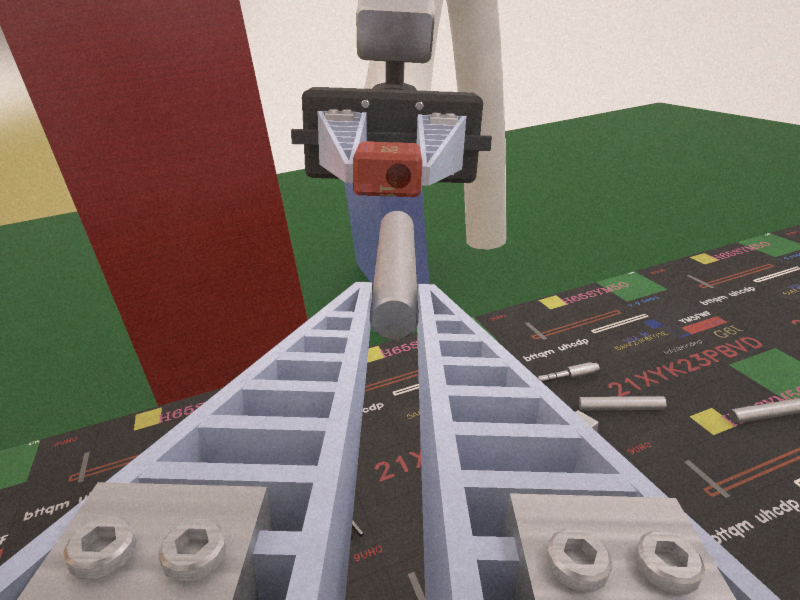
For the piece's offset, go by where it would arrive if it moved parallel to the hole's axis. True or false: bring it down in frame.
False
